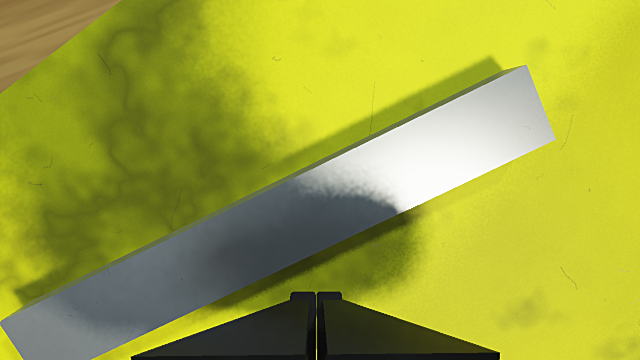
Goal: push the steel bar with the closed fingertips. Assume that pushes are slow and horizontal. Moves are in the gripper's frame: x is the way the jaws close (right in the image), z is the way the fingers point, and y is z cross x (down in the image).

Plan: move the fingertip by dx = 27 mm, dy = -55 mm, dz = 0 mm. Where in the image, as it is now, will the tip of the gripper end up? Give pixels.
[403, 143]

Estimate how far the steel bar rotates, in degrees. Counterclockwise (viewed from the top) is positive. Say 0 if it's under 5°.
16
